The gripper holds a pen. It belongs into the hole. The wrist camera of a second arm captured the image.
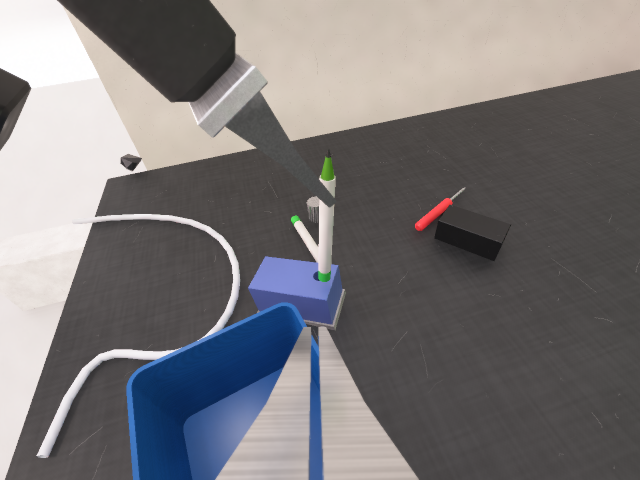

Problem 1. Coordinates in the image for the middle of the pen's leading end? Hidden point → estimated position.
(324, 278)
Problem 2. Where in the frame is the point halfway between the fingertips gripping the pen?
(328, 199)
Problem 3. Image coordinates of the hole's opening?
(319, 275)
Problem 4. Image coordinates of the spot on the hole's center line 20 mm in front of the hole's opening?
(315, 258)
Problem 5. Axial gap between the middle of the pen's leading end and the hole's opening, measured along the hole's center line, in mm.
6.3 mm
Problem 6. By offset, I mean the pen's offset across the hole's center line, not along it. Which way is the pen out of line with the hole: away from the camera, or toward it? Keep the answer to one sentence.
It is out of line toward the camera.
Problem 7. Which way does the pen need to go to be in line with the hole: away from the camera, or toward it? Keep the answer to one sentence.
It needs to go away from the camera.
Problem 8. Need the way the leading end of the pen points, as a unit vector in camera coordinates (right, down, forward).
[-0.01, 0.74, 0.67]
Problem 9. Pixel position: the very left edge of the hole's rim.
(313, 277)
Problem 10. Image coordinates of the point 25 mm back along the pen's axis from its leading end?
(325, 255)
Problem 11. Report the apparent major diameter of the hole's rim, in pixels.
13
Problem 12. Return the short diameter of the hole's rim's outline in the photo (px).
10
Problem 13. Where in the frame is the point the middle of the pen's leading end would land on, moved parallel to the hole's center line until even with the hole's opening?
(325, 283)
